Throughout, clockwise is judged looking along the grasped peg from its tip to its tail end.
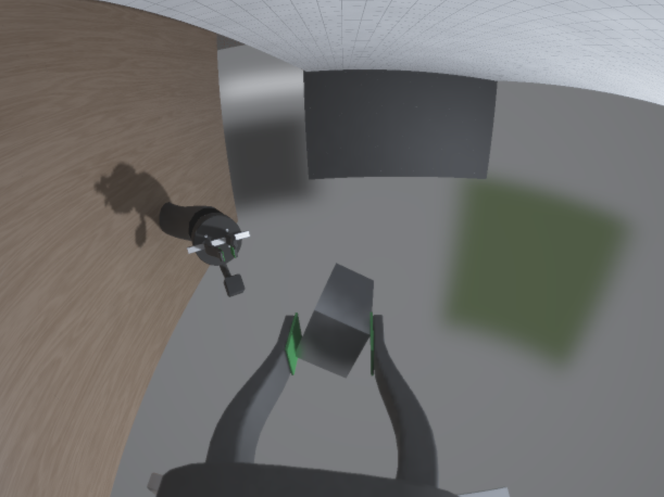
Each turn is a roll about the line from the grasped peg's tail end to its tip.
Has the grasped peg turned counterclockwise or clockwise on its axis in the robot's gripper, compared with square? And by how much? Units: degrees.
26.5° counterclockwise
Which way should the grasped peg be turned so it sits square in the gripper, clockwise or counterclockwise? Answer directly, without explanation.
clockwise
